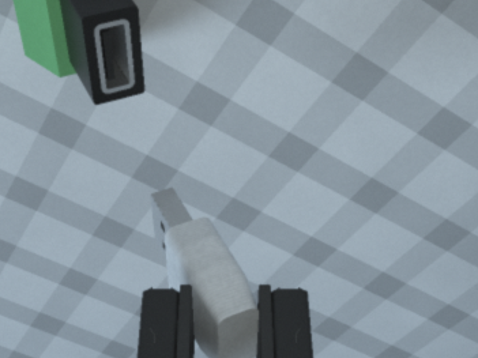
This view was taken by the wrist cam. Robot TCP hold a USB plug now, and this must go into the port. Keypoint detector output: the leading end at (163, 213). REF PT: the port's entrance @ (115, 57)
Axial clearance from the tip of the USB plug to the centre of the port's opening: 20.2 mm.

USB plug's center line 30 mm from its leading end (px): (230, 328)
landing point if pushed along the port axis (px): (126, 149)
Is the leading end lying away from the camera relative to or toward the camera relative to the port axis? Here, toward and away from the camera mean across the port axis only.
away
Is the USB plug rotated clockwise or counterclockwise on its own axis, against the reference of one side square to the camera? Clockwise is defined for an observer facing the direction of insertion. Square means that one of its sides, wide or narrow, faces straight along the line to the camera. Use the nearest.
clockwise
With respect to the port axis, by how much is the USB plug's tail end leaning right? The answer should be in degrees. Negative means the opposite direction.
0.3
